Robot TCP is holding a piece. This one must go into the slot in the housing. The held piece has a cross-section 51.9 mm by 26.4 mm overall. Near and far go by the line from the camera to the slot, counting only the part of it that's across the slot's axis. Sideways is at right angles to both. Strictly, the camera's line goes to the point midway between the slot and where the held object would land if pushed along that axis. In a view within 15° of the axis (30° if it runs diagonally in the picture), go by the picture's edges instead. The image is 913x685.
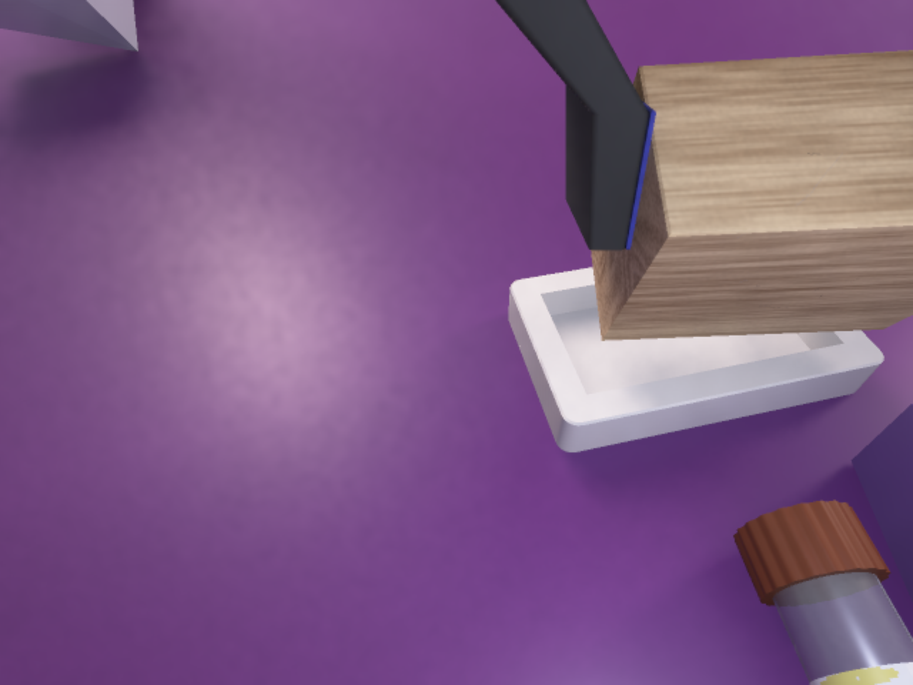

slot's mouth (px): [684, 317]
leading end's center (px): [727, 272]
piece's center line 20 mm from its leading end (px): [780, 217]
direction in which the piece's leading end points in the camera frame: [0.05, 0.32, 0.95]
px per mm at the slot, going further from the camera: 3.4
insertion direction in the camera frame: [0.03, 0.66, 0.75]
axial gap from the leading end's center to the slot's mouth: 9.3 mm
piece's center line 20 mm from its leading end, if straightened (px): [768, 182]
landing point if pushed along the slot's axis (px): [711, 305]
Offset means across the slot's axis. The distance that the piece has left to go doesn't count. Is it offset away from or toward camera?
Away
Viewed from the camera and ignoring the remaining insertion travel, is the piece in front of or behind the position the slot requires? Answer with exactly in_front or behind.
behind
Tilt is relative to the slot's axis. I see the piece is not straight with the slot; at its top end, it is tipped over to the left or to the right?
It is tipped to the right.
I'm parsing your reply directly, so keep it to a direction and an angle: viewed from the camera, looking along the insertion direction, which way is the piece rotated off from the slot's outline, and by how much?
clockwise 12°
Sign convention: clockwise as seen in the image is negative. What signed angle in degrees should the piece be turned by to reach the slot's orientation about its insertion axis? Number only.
12
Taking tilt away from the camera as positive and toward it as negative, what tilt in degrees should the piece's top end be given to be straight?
+20°
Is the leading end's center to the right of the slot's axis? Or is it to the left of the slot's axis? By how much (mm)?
right, 3.9 mm
